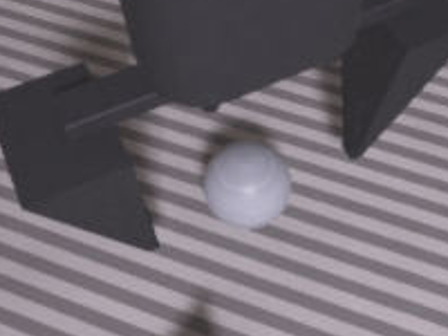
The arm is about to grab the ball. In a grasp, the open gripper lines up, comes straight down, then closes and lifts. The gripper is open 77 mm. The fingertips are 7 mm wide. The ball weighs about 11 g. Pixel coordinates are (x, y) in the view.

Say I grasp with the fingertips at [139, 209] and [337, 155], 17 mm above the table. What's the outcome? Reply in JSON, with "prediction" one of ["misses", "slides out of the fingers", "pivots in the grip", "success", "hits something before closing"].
{"prediction": "success"}
